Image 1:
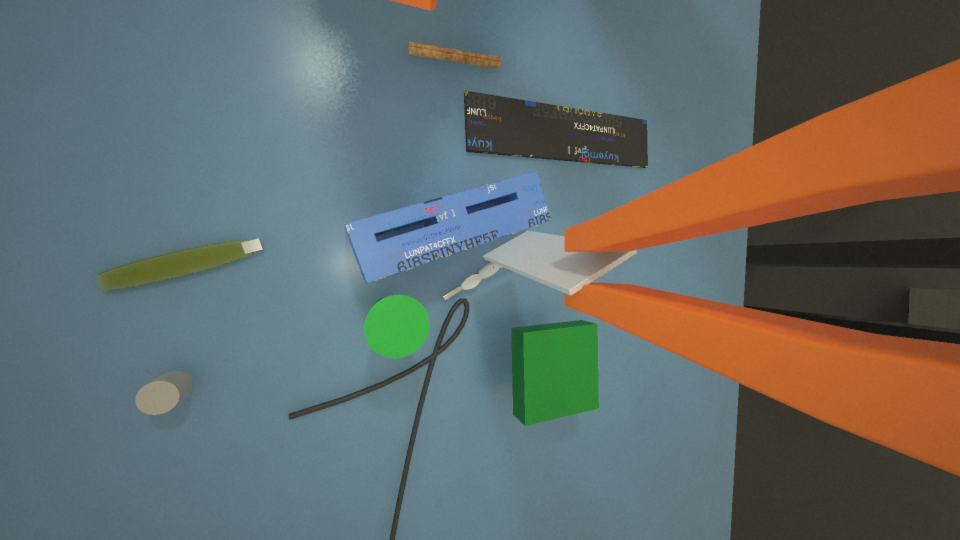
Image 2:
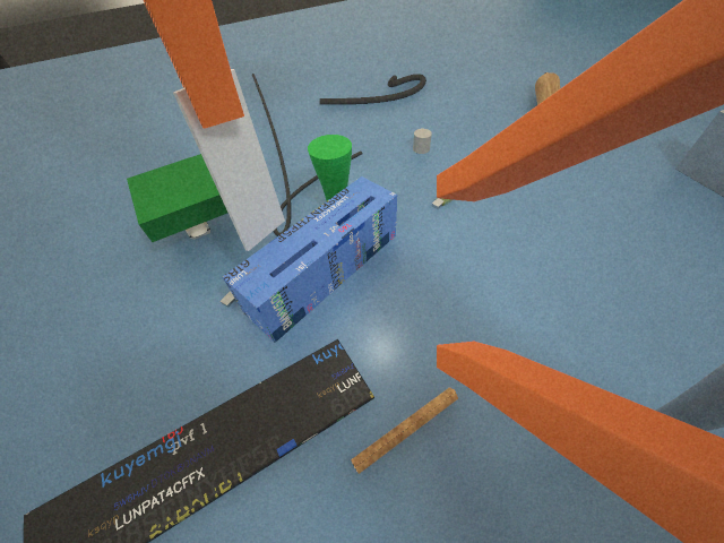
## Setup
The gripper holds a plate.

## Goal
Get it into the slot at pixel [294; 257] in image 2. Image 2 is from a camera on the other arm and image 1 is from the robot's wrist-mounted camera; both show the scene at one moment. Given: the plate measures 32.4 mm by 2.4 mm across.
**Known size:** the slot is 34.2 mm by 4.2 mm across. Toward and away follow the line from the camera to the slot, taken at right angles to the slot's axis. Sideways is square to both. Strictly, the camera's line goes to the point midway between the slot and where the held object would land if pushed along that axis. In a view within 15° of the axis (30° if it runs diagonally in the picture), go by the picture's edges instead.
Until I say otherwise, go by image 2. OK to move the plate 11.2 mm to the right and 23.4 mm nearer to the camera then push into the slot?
Not yet. Swing the plate's rear end 9 degrees nearer to the camera, pivoting on its tip. Turn it 10 degrees clockwise, as seen from its rear end. Then make that move, and push it straight in.
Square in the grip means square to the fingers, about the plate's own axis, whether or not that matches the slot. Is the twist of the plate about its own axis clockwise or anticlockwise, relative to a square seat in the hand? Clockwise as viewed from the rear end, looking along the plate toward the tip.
Anticlockwise
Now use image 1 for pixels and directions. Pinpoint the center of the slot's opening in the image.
(492, 202)
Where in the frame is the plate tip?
(506, 244)
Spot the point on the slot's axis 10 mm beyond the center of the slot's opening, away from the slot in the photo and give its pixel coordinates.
(499, 200)
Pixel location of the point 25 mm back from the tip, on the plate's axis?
(526, 249)
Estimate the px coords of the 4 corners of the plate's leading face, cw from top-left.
(482, 255), (527, 230), (529, 234), (484, 259)
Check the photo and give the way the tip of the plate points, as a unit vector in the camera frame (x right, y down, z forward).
[-0.38, -0.17, 0.91]
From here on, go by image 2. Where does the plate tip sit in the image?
(266, 235)
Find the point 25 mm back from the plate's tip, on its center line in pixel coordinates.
(252, 200)
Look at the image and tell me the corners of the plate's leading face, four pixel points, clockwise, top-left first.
(245, 250), (282, 220), (285, 221), (248, 251)
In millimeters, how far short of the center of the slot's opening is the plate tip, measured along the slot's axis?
1.5 mm
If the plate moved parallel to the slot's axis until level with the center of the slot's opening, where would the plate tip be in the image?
(266, 236)
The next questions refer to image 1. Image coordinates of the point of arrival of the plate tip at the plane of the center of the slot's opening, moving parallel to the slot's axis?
(505, 244)
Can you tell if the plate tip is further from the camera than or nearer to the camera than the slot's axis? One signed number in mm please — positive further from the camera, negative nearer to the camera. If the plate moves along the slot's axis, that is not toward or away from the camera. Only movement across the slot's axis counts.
1.5
